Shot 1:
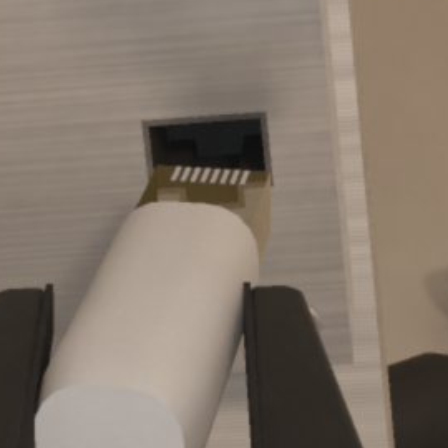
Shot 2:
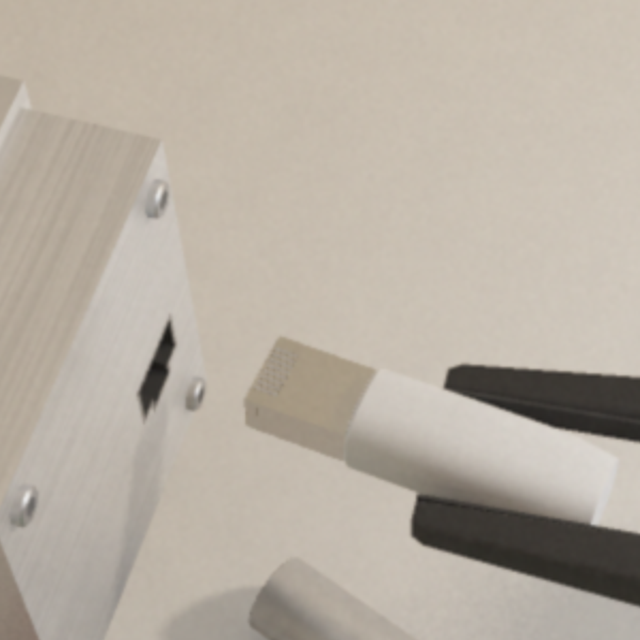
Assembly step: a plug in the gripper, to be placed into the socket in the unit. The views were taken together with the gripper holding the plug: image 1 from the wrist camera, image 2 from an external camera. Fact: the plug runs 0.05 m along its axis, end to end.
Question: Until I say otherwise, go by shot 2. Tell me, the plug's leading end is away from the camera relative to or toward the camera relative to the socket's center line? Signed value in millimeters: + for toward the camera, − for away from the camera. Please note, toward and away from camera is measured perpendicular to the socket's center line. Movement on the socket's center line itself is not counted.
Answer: -0.2

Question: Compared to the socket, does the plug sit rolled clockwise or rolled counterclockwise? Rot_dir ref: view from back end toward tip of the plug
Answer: Clockwise

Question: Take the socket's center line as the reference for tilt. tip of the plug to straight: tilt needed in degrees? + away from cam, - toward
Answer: -2°

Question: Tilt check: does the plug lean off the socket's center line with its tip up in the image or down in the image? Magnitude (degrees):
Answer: Up, 5 degrees

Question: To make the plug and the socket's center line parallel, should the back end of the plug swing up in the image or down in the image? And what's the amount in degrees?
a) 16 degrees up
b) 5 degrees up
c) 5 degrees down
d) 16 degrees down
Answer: b
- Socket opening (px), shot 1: (207, 153)
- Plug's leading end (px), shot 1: (214, 197)
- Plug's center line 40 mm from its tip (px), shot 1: (133, 389)
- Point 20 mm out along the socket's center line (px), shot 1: (193, 225)
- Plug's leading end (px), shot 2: (261, 380)
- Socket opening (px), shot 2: (157, 368)
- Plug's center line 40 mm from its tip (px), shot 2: (534, 478)
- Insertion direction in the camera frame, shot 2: [-0.95, -0.23, 0.20]
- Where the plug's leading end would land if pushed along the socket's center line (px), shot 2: (160, 355)
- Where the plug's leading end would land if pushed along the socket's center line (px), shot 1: (223, 145)

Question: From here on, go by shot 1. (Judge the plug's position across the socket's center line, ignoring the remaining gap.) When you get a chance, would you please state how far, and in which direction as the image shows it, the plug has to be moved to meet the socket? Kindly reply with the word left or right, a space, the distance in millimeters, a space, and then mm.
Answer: left 1.5 mm

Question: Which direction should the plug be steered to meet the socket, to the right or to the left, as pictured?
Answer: It should be steered to the left.
